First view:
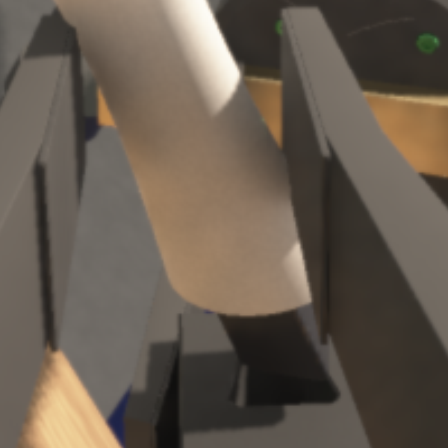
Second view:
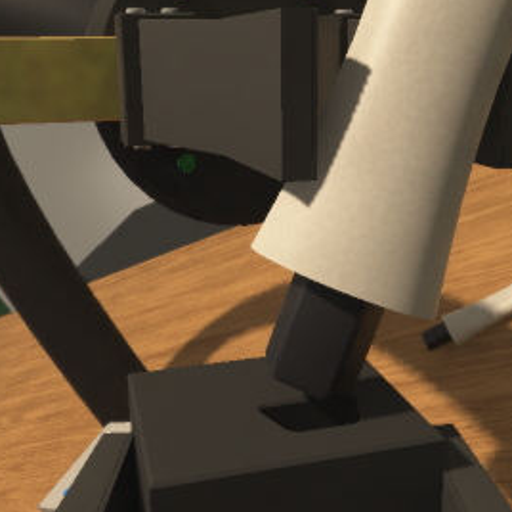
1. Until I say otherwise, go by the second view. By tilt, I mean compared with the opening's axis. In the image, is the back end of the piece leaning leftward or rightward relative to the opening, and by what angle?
Rightward, 21°

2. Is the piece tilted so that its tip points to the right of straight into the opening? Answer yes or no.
no

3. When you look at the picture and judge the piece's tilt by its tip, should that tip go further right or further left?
The tip should go further right.

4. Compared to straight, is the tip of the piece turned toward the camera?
Yes

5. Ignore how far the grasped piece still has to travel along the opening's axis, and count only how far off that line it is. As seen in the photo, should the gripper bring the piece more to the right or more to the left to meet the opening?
It should bring it more to the right.

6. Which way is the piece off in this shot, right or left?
It's off to the left.

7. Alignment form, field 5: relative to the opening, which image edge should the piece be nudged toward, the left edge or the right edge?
Right edge
